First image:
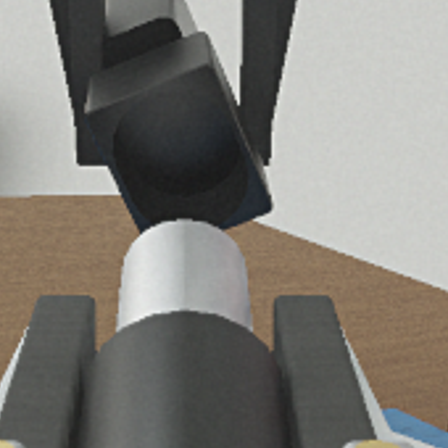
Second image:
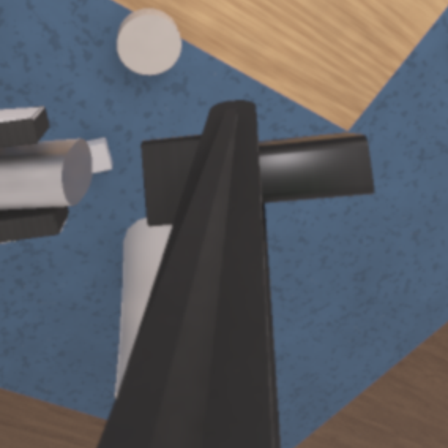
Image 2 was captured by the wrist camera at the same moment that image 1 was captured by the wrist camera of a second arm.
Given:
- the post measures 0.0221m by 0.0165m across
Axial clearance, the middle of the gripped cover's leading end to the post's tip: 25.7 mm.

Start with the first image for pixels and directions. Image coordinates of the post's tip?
(184, 294)

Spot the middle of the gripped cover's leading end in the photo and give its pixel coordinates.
(181, 163)

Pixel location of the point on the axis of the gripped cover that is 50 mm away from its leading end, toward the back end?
(171, 58)

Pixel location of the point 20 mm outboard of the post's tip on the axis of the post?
(184, 228)

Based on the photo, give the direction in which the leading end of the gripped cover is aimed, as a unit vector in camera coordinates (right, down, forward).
[0.04, 0.39, -0.92]

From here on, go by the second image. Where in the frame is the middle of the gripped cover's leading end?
(157, 177)

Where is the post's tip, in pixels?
(78, 171)

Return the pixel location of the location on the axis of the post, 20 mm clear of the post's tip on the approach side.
(144, 166)

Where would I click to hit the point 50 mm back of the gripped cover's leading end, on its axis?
(345, 160)

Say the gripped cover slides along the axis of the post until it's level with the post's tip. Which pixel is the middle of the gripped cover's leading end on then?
(67, 183)

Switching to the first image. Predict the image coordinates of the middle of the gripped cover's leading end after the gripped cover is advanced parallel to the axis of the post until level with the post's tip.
(180, 241)

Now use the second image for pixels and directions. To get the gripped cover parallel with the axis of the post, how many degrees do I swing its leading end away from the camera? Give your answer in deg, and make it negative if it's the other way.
-1

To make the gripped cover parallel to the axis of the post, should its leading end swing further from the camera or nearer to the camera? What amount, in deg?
Nearer, 1°

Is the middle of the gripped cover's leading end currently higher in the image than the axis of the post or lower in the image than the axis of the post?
Lower

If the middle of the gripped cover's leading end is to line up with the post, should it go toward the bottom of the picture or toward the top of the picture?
Up

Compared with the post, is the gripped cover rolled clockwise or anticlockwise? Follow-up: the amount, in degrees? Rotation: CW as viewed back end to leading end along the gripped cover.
Clockwise, 23°

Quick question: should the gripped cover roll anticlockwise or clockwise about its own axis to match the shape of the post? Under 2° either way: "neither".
Anticlockwise

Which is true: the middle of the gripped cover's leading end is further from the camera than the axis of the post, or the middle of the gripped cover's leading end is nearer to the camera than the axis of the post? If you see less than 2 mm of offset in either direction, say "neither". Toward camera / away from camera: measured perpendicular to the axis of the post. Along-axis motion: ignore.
Nearer

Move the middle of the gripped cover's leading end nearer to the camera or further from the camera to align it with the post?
Further

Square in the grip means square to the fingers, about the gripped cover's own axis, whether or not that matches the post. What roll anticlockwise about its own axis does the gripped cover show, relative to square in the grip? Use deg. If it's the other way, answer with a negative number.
-23

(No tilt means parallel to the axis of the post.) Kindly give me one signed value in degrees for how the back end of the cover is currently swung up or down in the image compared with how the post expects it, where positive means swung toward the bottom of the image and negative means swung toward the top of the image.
-2°

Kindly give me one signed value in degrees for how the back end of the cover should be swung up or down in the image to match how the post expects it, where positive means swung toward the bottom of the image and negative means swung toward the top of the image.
+2°

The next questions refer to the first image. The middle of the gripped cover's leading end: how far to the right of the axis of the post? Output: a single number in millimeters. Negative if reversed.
-0.5

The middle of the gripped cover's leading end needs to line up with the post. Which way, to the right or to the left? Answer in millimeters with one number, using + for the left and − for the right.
-0.5
